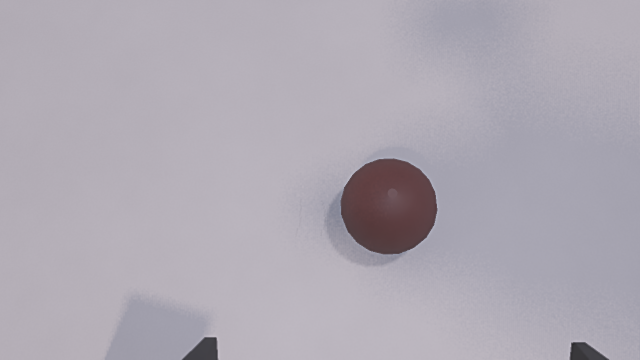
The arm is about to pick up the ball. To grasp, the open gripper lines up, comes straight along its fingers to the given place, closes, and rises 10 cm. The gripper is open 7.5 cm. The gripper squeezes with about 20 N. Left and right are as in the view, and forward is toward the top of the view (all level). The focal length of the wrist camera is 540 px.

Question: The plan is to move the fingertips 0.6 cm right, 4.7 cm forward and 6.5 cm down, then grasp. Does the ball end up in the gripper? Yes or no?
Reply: No

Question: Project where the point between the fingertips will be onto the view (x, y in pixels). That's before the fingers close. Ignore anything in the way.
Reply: (389, 214)

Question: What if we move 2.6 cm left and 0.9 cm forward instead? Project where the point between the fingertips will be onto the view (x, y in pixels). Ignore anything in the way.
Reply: (273, 311)

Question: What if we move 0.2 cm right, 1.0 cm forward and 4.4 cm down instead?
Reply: (384, 319)
